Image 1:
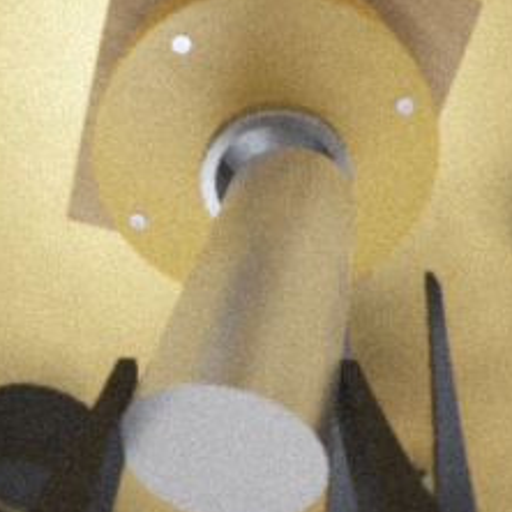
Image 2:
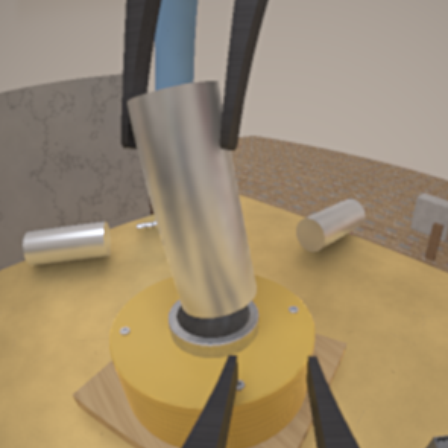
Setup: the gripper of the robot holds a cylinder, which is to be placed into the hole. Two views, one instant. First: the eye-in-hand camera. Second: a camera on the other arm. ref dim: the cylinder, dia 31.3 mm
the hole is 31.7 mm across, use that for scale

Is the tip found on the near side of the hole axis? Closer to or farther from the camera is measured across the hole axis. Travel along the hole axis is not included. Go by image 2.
Yes
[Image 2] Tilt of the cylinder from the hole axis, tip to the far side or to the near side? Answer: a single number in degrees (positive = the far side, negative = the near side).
-4.3
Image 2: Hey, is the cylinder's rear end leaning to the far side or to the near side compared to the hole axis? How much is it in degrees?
Far side, 4.3°
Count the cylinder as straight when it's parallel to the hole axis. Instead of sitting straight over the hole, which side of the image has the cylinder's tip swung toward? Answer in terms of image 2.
Right
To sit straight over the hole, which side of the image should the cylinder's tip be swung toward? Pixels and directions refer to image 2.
Left
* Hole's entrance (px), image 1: (276, 183)
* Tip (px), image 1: (292, 206)
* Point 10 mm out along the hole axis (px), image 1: (278, 202)
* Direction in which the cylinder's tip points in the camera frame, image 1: [0.21, -0.44, 0.88]
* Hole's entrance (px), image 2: (213, 313)
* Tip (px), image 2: (218, 294)
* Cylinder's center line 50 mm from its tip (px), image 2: (189, 172)
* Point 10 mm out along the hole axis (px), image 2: (211, 294)
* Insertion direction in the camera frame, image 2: [-0.03, 0.87, 0.50]
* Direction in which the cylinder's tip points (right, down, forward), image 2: [0.15, 0.88, 0.45]
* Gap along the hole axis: 10.6 mm
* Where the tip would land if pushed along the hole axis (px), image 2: (220, 315)
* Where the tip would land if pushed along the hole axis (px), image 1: (289, 185)
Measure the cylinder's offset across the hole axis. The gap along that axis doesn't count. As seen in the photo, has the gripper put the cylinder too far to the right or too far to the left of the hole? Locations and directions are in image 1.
It has put it too far to the right.
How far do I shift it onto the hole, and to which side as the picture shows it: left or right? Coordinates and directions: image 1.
3.2 mm to the left
